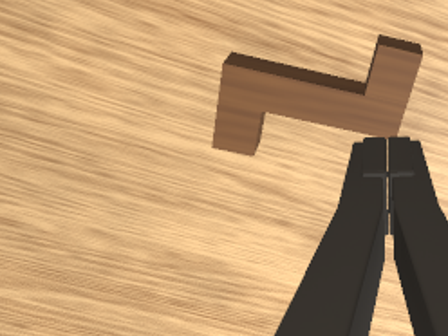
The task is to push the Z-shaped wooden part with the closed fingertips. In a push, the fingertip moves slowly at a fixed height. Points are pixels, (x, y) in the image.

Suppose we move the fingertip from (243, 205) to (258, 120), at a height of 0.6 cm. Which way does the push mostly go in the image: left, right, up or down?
up

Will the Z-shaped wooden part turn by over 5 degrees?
Yes
